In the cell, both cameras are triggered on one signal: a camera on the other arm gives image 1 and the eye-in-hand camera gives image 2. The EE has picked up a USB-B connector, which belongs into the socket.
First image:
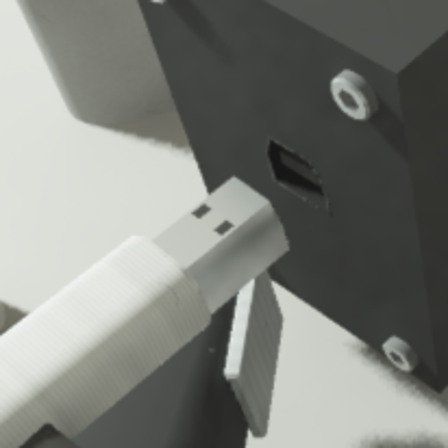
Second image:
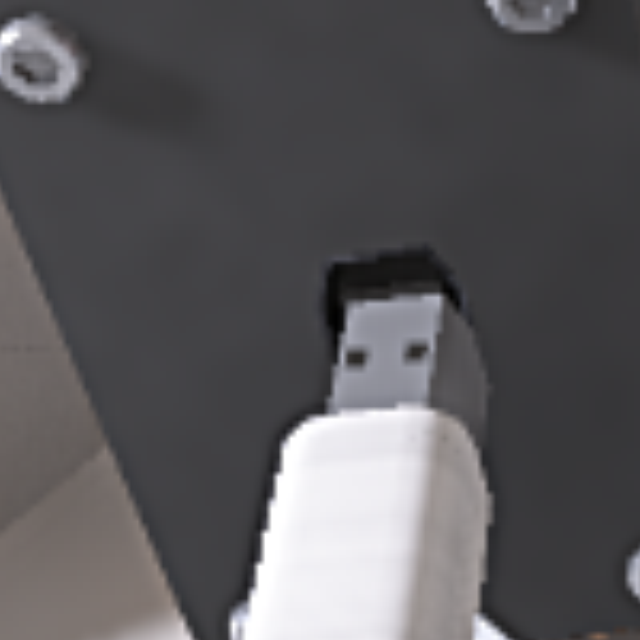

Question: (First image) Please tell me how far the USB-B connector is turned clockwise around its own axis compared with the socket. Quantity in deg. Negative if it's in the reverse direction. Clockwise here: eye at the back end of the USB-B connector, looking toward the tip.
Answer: 0
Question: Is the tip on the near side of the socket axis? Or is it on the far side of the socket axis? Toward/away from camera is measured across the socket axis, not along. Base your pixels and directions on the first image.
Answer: near side
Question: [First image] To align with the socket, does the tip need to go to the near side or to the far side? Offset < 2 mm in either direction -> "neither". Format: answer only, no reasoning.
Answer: far side
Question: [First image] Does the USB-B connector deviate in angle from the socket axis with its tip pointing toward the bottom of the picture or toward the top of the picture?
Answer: down
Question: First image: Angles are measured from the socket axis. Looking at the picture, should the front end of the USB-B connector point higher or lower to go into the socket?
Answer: higher
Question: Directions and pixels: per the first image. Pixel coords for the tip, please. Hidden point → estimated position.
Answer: (259, 209)
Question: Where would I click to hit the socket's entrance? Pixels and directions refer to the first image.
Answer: (295, 173)
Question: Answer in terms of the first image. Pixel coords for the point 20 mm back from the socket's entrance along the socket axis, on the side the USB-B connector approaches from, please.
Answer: (165, 286)
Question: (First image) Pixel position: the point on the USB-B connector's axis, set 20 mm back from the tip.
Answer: (114, 326)
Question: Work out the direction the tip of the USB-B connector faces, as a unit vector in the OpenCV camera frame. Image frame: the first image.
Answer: [0.64, -0.63, 0.44]
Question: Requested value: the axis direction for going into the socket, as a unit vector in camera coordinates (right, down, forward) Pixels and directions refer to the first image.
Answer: [0.61, -0.65, 0.45]
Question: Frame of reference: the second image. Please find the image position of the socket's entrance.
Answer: (392, 307)
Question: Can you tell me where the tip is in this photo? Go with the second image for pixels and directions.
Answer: (411, 344)
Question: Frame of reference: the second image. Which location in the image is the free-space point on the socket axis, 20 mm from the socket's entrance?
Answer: (370, 514)
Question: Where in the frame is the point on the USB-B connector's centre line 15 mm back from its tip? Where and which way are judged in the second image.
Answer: (384, 508)
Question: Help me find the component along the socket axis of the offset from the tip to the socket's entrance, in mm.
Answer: 7
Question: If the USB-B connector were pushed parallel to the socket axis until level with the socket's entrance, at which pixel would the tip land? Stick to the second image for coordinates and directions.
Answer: (417, 274)
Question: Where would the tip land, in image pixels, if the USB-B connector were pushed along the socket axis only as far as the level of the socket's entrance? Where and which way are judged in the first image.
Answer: (306, 168)
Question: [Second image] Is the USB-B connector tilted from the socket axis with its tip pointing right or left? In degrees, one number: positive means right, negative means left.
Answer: 2
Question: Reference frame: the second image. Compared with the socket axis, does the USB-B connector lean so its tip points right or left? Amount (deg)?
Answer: 2° right
